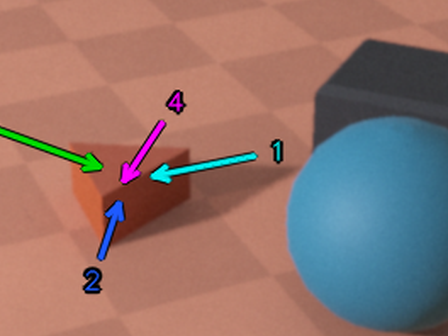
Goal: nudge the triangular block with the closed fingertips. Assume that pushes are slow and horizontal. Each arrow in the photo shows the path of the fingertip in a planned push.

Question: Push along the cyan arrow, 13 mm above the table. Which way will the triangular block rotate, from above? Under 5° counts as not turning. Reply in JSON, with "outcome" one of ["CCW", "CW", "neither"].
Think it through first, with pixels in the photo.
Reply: The push goes from [253, 156] to [153, 176].
In the photo, it goes mostly left.
The center of mass is at [121, 187]. Projected to the push's height, it's at [121, 181].
The push's line passes through the center of mass.
Pushing left, through the center of mass, slides it with almost no turn.
Answer: {"outcome": "neither"}
